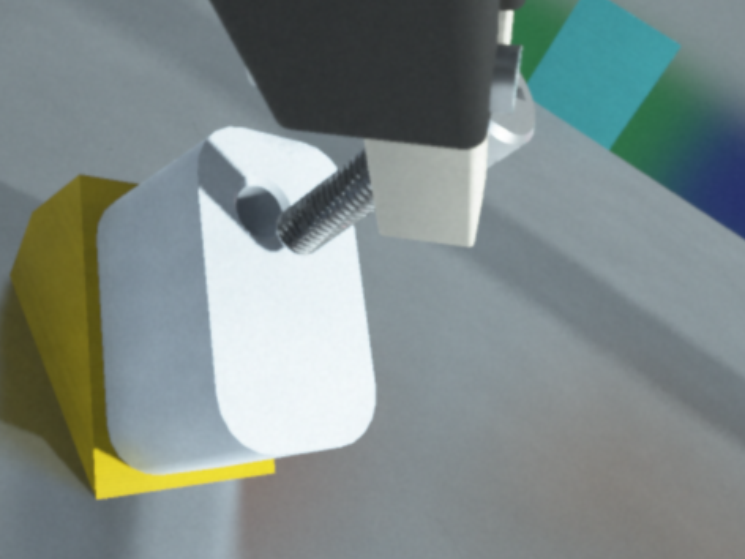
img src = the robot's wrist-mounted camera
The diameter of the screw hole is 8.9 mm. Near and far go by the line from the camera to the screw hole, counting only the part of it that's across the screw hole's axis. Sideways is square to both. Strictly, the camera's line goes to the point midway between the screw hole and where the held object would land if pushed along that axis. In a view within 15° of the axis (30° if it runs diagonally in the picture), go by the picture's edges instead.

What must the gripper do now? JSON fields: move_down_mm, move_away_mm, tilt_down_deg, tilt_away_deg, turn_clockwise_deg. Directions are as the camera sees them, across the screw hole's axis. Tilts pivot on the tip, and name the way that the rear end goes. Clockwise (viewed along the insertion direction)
{"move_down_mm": -5.5, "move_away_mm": -0.5, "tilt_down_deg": 8, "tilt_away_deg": -2, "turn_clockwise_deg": 0}
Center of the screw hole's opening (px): [264, 209]
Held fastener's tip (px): [296, 233]
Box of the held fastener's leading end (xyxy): [275, 211, 316, 256]
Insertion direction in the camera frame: [-0.71, 0.25, 0.65]
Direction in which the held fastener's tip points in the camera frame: [-0.67, 0.38, 0.64]
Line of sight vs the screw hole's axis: 41°
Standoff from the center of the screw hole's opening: 0.003 m
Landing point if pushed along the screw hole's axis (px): [283, 240]
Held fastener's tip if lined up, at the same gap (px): [277, 202]
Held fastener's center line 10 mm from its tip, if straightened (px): [338, 213]
